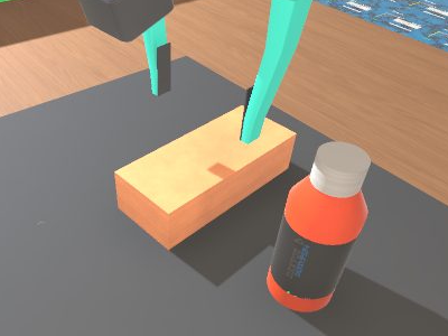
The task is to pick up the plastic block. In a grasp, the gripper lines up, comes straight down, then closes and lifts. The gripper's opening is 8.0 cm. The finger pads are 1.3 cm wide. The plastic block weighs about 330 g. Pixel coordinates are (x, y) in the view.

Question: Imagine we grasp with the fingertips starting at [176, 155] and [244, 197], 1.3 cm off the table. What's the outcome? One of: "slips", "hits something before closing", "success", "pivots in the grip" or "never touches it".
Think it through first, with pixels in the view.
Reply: Way in: clear.
The fingers overlap it by 2.5 cm from their tips.
Width at the pads: 6.2 cm
Once gripped, the pads press on it head-on.
Weight: about 330 g
Center of mass: [209, 169], 0.2 cm horizontally from the middle of where it's gripped
The pads can hold that.
Answer: success
